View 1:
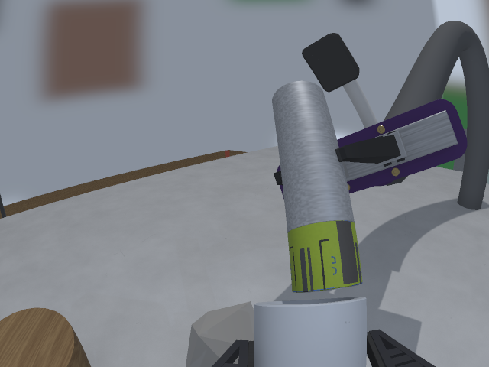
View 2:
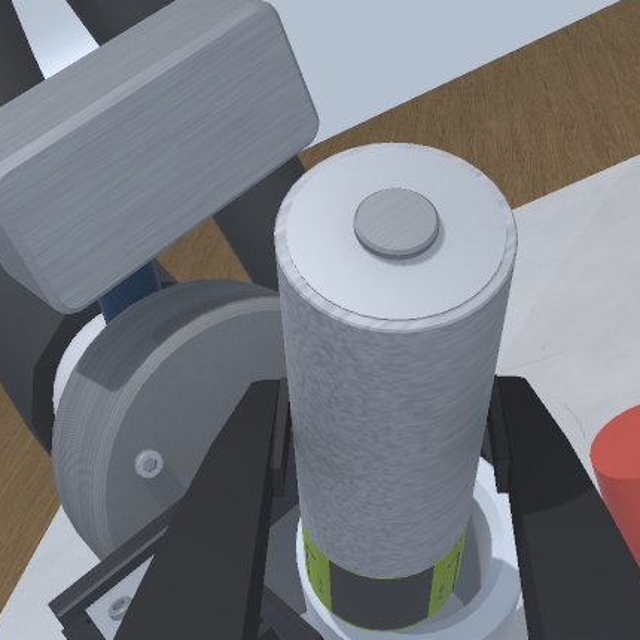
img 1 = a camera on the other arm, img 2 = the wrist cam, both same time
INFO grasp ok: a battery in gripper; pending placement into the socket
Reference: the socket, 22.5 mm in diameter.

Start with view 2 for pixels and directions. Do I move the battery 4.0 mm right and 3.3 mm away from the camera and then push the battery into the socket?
Not yet. Tilt the battery's back end 3° towards the camera, pivoting on its tip. Then make that move, and slide it straight in.
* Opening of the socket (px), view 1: (310, 301)
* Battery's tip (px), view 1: (327, 289)
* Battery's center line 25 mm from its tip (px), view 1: (318, 208)
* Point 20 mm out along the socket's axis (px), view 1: (308, 235)
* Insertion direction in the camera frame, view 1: [-0.01, 0.91, -0.41]
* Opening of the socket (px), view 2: (412, 539)
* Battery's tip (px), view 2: (382, 554)
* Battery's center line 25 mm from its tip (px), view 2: (386, 469)
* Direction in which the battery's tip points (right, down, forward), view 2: [-0.02, 0.64, 0.77]
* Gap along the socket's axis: 3.4 mm
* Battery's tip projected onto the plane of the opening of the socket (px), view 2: (383, 562)
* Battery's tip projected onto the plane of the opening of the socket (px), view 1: (327, 300)
